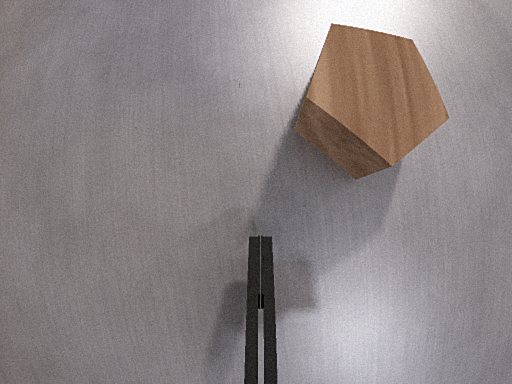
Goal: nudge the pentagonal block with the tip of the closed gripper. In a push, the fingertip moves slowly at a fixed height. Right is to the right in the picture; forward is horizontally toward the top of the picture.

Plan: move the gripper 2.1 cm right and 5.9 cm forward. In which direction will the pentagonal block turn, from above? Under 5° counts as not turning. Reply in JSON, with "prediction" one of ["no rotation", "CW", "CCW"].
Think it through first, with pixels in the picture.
The push goes from (260, 244) to (311, 93).
In the picture, it goes mostly up.
The center of mass is at (367, 101).
The push's line passes left of the center of mass.
Pushing up, left of the center of mass, turns it clockwise.
Answer: {"prediction": "CW"}

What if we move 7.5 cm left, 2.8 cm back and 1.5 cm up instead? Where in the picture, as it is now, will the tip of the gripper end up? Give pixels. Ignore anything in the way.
(71, 308)

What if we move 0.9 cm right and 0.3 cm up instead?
(285, 245)
